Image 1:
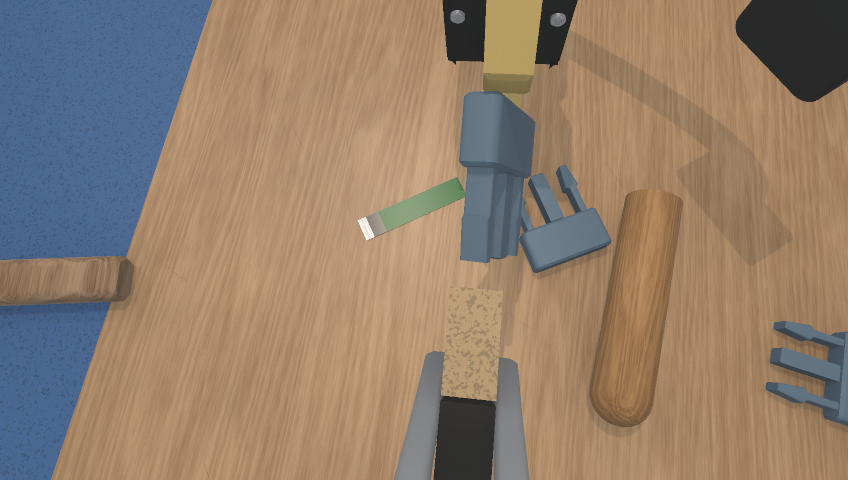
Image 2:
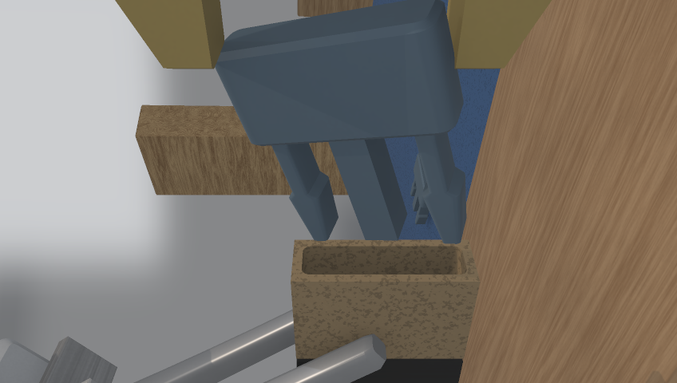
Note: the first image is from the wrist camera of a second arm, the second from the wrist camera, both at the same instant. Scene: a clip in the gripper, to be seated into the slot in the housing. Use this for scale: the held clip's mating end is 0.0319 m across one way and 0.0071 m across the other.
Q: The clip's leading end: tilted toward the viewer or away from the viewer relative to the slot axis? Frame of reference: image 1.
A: Away
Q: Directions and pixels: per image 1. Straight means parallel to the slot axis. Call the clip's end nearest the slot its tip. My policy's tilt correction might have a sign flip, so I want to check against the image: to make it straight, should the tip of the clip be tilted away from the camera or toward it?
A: The tip should be tilted toward the camera.
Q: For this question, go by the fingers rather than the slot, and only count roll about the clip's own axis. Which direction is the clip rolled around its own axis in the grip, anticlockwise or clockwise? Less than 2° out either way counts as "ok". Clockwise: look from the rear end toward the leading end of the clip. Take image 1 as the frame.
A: Clockwise
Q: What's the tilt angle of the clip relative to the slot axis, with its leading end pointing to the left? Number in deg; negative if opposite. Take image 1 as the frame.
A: 1
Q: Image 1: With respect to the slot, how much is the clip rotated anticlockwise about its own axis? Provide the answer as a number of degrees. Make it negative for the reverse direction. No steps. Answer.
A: -20
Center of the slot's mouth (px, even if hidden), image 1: (475, 297)
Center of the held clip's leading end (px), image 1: (491, 257)
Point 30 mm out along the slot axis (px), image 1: (483, 192)
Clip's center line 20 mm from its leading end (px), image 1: (497, 184)
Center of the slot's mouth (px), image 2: (383, 259)
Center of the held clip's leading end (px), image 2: (387, 228)
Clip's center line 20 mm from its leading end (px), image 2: (357, 141)
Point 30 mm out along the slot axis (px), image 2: (391, 132)
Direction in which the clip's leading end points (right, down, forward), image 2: [0.30, 0.76, 0.58]
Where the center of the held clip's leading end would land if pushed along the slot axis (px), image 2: (384, 271)
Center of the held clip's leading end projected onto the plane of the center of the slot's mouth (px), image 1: (488, 298)
